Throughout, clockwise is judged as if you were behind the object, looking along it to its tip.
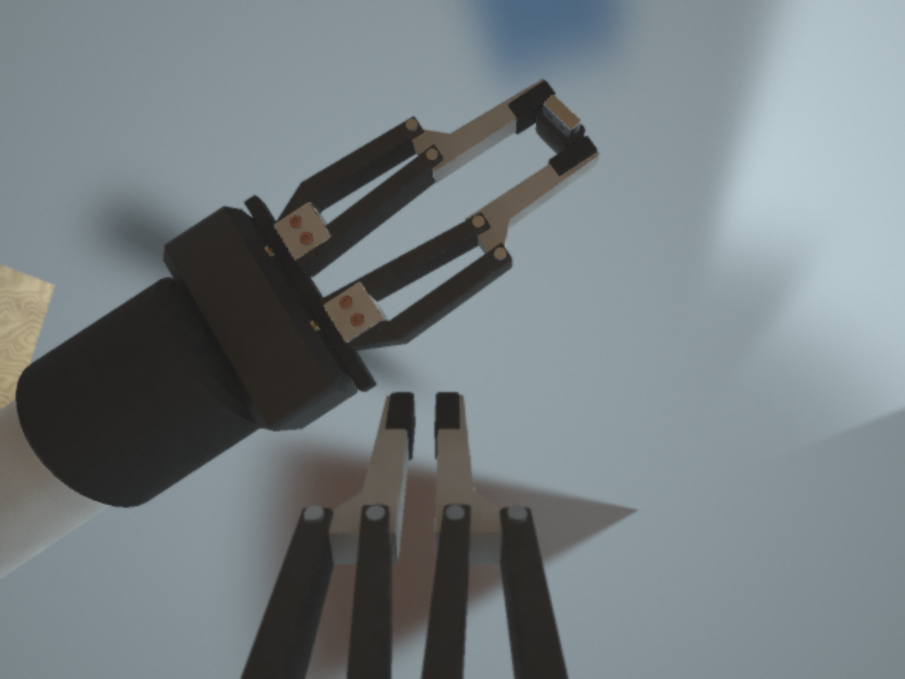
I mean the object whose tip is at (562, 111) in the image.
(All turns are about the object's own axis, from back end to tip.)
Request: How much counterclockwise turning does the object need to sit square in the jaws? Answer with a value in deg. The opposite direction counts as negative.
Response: 9.6
